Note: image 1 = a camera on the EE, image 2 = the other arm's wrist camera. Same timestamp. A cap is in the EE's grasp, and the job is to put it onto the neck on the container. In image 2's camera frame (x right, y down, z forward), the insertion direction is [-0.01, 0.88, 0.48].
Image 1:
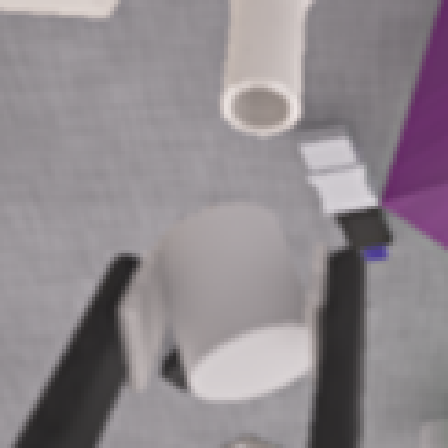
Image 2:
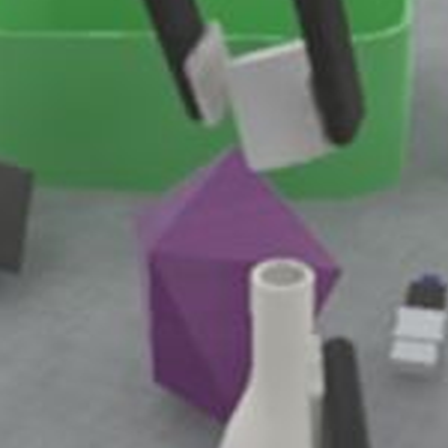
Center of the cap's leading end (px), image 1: [215, 241]
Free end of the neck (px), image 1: [260, 108]
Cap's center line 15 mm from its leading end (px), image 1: [250, 341]
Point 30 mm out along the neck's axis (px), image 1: [247, 281]
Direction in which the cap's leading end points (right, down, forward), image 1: [-0.37, -0.76, 0.53]
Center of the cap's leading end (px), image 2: [295, 155]
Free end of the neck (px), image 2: [282, 274]
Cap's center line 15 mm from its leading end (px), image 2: [272, 70]
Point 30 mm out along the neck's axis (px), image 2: [281, 122]
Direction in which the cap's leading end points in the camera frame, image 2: [0.26, 0.93, 0.25]
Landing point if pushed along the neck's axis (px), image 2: [295, 285]
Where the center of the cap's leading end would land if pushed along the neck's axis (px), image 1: [230, 96]
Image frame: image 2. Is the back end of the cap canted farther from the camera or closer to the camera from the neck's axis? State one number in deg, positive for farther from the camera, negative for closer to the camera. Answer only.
14
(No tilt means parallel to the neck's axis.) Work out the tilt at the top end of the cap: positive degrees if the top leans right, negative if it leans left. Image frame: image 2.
-15°
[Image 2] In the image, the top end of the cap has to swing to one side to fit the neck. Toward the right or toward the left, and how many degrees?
Toward the right, 15°
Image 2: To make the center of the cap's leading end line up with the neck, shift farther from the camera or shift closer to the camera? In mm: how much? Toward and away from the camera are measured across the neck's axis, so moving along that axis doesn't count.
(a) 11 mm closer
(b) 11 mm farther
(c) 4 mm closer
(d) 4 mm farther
d
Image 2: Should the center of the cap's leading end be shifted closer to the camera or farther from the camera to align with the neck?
Farther
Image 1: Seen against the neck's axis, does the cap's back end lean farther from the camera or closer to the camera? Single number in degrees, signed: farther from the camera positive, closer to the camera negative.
2
